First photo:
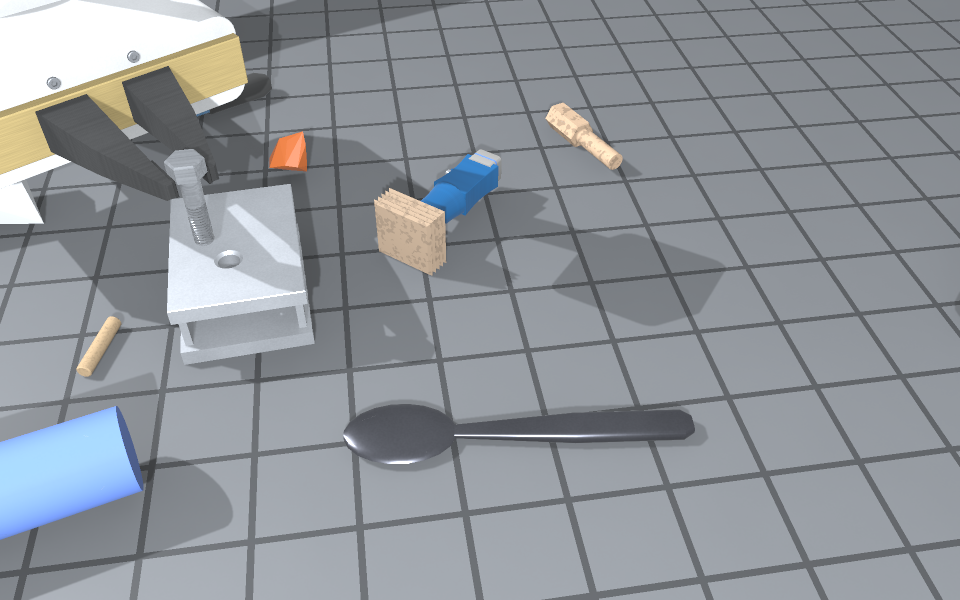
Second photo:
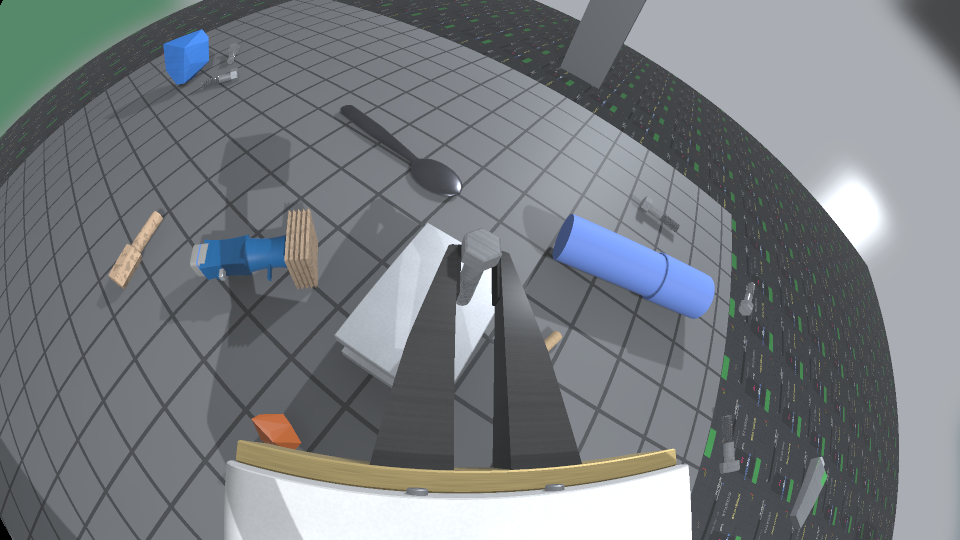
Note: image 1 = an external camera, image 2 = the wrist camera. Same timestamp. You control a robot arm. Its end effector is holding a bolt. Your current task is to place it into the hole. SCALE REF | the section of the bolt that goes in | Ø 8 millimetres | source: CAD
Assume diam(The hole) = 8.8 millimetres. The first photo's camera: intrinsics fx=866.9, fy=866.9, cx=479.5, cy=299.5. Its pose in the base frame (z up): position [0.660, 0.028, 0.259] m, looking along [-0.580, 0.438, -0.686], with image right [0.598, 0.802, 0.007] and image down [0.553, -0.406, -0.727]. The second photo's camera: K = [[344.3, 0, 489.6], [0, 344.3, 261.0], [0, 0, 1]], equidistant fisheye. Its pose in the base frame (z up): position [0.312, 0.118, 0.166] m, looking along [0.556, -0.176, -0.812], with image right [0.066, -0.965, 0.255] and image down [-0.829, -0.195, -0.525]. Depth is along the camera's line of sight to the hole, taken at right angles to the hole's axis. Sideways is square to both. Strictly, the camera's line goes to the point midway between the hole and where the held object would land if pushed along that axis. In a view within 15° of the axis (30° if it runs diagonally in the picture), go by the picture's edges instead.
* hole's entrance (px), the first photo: [228, 259]
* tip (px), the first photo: [204, 239]
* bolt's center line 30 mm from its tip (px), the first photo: [188, 179]
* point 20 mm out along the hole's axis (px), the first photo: [218, 220]
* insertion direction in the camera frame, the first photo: [-0.01, 0.73, 0.69]
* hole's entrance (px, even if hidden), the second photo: [448, 288]
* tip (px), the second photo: [461, 297]
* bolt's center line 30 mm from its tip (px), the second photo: [477, 258]
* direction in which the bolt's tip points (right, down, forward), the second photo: [-0.25, 0.55, 0.80]
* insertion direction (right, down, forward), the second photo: [-0.25, 0.52, 0.81]
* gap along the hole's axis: 8 mm
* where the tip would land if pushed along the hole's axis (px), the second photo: [458, 305]
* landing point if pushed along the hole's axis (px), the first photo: [208, 254]
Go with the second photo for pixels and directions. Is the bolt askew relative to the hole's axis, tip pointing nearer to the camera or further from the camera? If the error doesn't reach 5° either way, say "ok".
ok
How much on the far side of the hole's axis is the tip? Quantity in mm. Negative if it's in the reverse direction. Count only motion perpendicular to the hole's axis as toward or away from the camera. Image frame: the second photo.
-6
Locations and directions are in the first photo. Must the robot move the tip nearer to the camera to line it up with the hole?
yes
